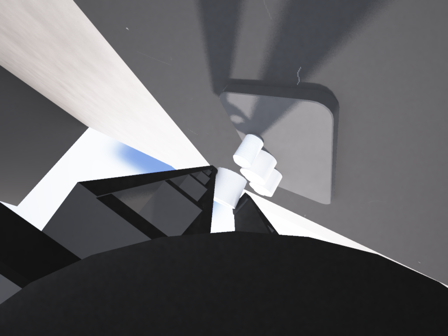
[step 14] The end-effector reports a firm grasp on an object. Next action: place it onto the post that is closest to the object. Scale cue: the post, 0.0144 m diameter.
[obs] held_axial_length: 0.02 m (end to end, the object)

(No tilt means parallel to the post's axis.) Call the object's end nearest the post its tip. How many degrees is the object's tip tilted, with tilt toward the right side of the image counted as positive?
-6°
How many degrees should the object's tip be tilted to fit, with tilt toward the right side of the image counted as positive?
6°
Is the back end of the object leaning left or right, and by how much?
Right, 6°
